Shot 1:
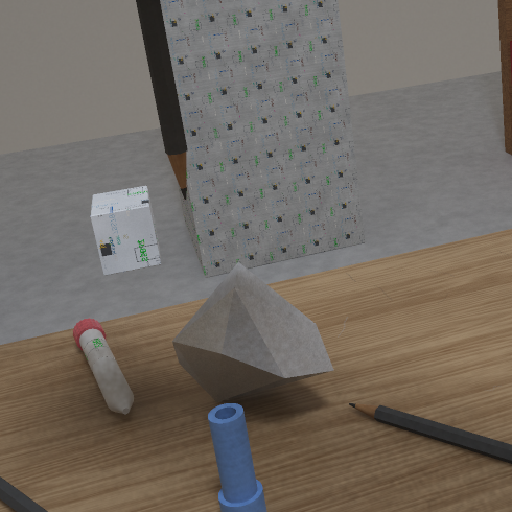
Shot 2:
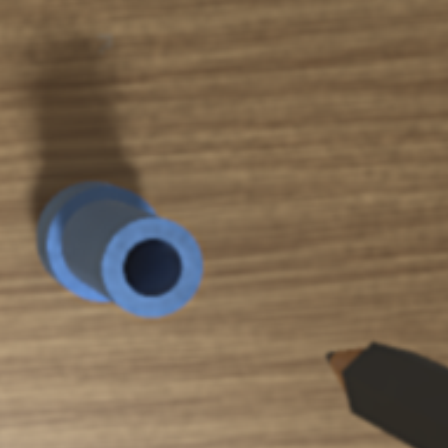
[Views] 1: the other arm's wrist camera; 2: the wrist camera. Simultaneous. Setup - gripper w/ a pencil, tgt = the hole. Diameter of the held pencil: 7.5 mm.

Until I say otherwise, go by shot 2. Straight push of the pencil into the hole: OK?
Yes. It's lined up and straight, so slide it straight in.
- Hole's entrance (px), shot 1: (225, 413)
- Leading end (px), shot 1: (185, 199)
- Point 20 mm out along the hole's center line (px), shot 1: (216, 366)
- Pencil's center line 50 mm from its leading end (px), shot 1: (157, 53)
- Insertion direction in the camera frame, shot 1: [0.09, 0.93, 0.35]
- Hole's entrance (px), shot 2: (152, 267)
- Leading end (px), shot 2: (329, 355)
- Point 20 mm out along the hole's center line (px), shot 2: (183, 283)
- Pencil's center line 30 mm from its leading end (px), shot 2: (430, 406)
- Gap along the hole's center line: 86.0 mm
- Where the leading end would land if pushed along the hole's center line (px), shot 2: (153, 267)
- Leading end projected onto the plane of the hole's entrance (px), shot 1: (225, 413)
